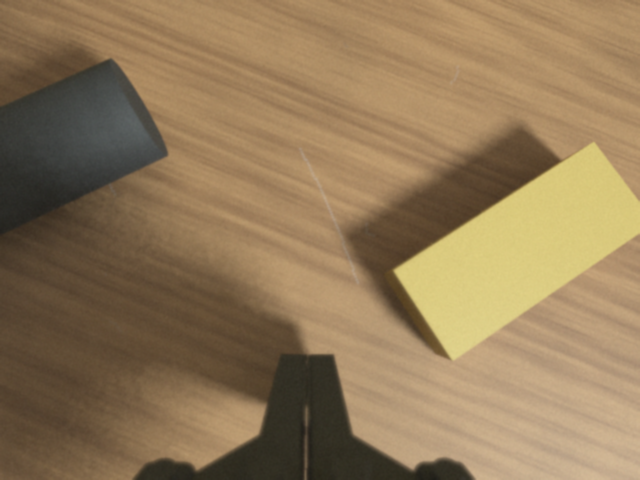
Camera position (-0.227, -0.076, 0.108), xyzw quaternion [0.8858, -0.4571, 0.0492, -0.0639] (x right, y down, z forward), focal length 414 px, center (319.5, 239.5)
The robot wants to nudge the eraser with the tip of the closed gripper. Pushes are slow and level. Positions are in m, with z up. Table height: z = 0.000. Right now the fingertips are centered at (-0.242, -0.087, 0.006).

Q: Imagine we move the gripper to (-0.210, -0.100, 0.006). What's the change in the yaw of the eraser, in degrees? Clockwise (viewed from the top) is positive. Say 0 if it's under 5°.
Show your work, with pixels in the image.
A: The push goes from (306, 385) to (429, 305).
In the image, it goes mostly right.
The center of mass is at (513, 249).
The push's line passes through the center of mass.
Pushing right, through the center of mass, slides it with almost no turn.
Answer: 0

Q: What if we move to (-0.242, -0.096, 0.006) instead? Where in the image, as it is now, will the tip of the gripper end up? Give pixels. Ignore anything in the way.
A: (338, 409)
